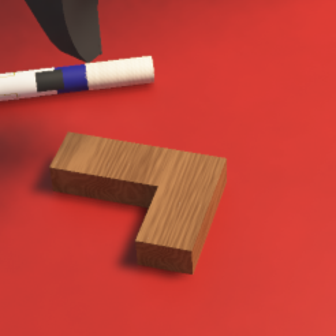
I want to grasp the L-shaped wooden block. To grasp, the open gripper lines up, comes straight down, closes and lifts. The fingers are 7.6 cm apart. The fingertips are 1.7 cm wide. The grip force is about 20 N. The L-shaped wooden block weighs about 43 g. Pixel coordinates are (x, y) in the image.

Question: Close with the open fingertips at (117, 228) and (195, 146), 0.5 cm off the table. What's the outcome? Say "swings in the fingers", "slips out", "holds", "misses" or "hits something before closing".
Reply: holds
